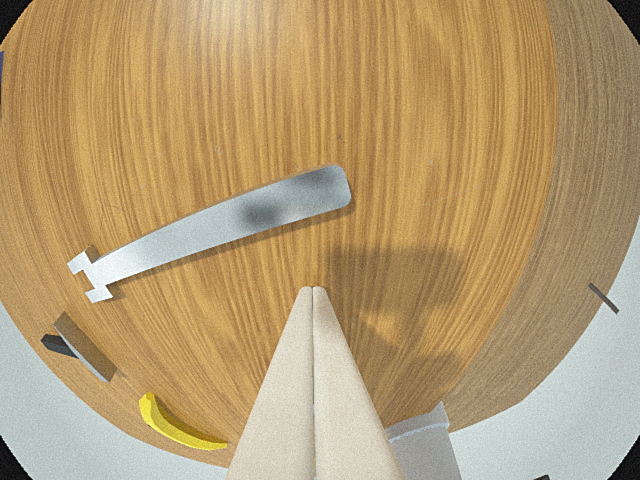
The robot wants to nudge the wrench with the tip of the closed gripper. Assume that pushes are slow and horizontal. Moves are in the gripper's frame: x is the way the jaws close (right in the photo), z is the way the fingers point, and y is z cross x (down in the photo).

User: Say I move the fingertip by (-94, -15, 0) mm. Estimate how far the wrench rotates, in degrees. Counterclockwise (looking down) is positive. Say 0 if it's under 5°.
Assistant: 0
